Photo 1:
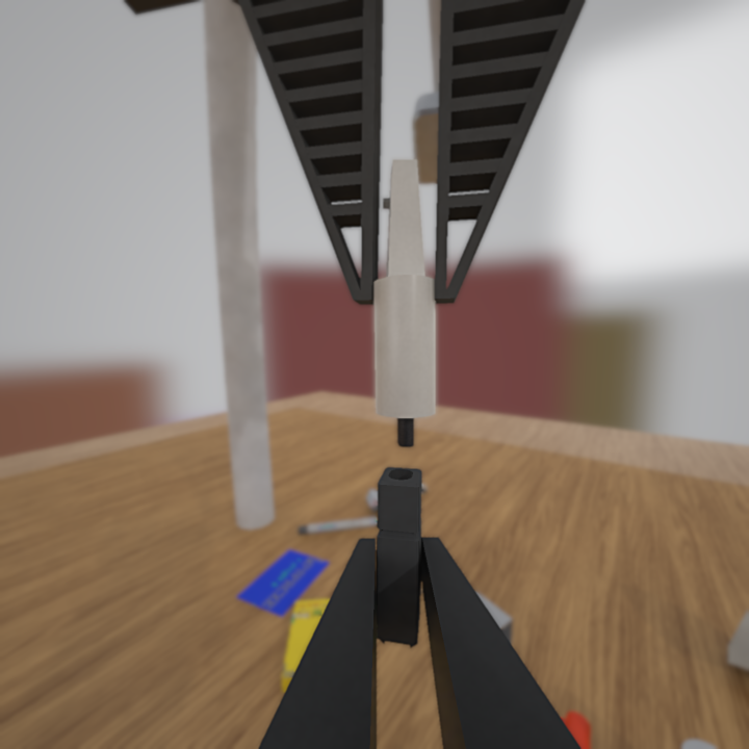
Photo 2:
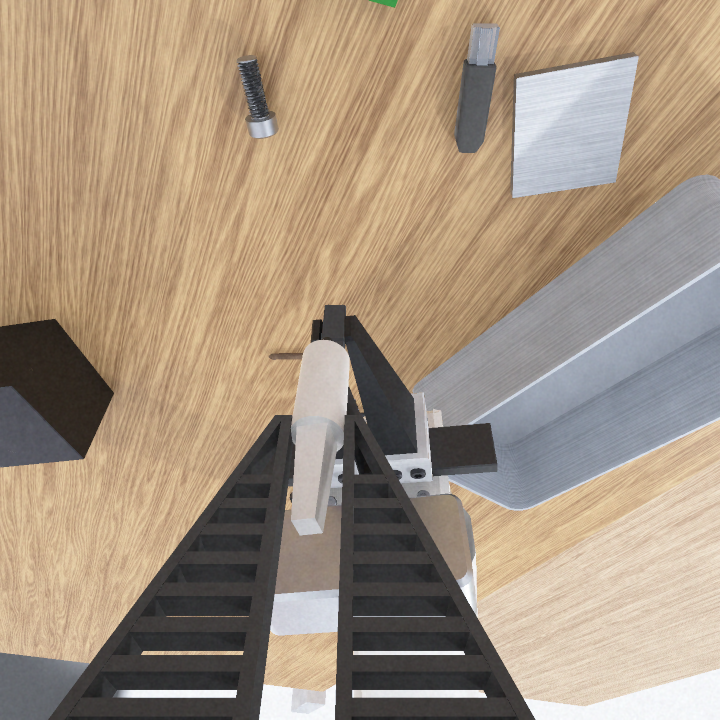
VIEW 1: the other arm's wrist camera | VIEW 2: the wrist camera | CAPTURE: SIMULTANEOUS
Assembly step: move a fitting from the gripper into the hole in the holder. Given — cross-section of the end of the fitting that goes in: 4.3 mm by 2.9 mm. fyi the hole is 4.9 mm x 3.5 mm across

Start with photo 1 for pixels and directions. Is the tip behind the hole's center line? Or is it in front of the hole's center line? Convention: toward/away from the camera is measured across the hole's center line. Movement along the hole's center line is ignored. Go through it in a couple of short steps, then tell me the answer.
Photo 1: tip at (405, 444), hole at (400, 474)
Photo 2: tip at (328, 343), hole at (331, 369)
Let g be the gap along the axis, d the offset away from photo 1's camera, and s the offset to the right in photo 1
s ≈ 0.8 mm
In photo 1 it looks 5.0 mm out along the axis: 0.95 g + 0.32 d = 5.0
In photo 2 it looks -5.9 mm out along the axis: 0.67 g - 0.73 d - 0.15 s = -5.9
Solving: g = 2.0 mm, d = 9.7 mm
Final answer: behind

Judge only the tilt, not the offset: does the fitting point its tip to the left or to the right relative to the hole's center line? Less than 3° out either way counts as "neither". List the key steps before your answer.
Tip at (405, 444)
30 mm back along its center line: (404, 273)
If it were straight, that would be at (407, 273)
The difference has a component of 3.0 px to the left
At about 5.8 px/mm, that's 3.0 / 5.8 = 0.5 mm
Its rear end leans asin(0.5 / 30) = 1° that way, so its tip points to the right
Final answer: neither

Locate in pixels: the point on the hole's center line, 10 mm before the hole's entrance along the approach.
(401, 407)

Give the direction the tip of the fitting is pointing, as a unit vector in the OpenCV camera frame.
[0.01, 1.00, 0.05]

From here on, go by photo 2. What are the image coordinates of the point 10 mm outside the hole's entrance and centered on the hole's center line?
(329, 397)

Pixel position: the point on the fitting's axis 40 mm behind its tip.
(311, 487)

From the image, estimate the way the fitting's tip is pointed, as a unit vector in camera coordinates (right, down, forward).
[0.03, -0.66, 0.75]

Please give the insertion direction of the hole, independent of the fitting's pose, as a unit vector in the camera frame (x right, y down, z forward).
[0.01, -0.65, 0.76]

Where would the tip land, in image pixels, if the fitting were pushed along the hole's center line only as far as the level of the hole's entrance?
(328, 338)

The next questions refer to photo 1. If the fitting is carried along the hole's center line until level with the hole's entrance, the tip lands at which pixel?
(405, 455)

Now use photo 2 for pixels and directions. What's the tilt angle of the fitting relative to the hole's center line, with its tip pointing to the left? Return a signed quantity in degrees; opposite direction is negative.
-1
